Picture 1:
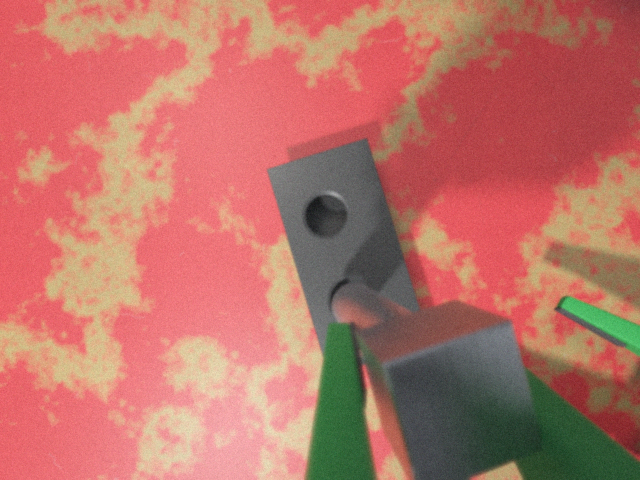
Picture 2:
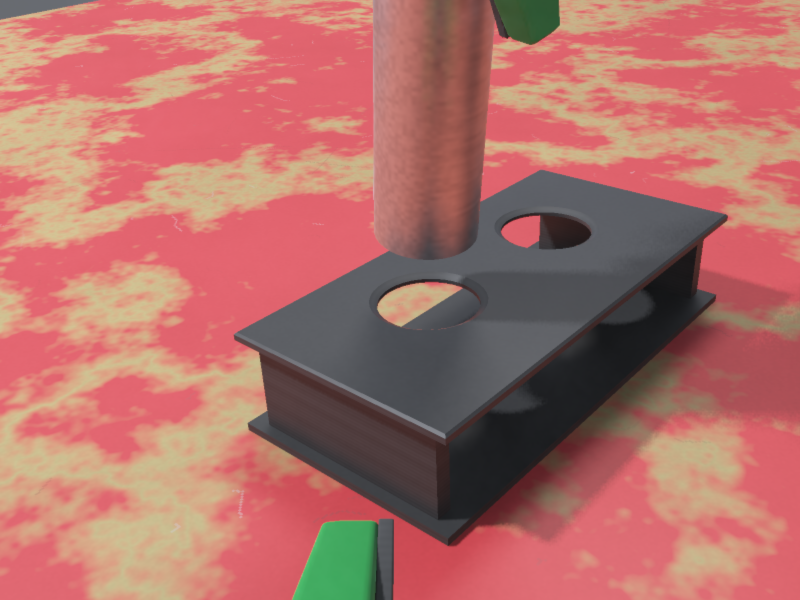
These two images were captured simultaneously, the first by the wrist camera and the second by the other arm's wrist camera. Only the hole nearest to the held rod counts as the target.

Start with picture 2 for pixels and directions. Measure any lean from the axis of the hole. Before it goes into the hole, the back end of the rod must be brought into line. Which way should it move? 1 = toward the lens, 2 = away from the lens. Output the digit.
2

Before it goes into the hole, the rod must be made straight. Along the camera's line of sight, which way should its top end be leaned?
Away from the camera

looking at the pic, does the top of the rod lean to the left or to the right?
right
